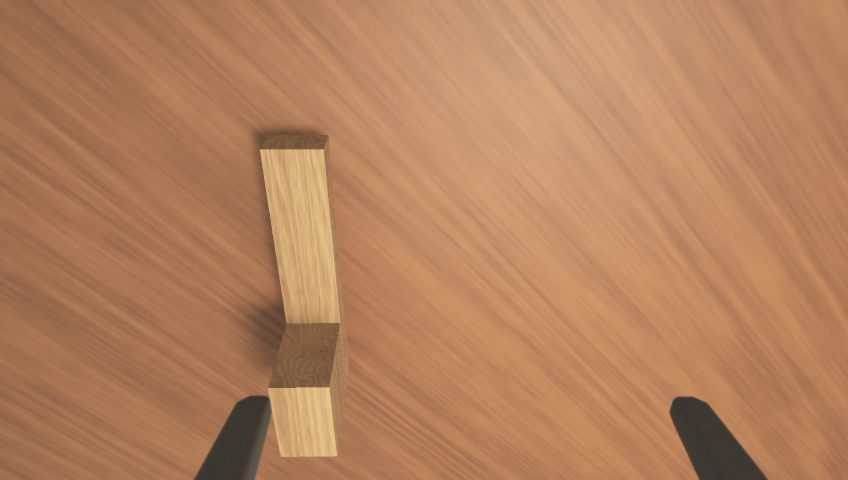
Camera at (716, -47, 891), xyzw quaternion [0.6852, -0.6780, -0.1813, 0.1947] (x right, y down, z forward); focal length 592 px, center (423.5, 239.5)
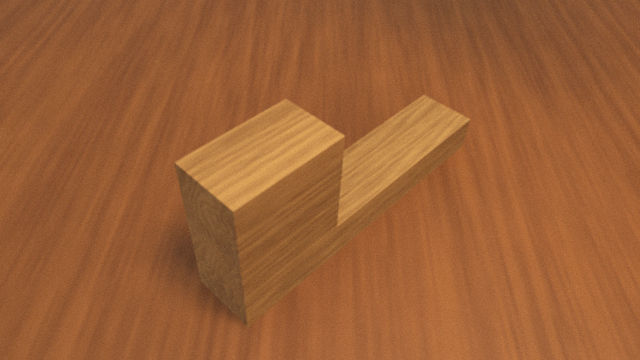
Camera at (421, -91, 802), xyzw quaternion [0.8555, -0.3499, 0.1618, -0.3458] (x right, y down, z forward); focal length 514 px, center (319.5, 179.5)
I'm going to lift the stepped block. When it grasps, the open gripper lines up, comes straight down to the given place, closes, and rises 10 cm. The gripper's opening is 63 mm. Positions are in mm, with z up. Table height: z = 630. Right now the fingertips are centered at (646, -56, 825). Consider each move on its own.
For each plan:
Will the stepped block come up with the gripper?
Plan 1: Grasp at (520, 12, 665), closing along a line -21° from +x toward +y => No
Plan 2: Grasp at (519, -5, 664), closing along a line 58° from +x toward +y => No
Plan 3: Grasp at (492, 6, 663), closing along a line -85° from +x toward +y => Yes
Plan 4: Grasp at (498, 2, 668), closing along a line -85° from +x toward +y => Yes
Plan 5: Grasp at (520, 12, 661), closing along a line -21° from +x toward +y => No
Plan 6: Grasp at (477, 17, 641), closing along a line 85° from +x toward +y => Yes
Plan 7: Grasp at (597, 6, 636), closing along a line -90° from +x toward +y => Yes
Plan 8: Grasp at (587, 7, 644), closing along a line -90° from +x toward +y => Yes
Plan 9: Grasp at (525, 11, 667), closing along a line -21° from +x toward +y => No
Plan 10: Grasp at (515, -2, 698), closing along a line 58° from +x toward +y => No
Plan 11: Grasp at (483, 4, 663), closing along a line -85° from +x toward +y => Yes
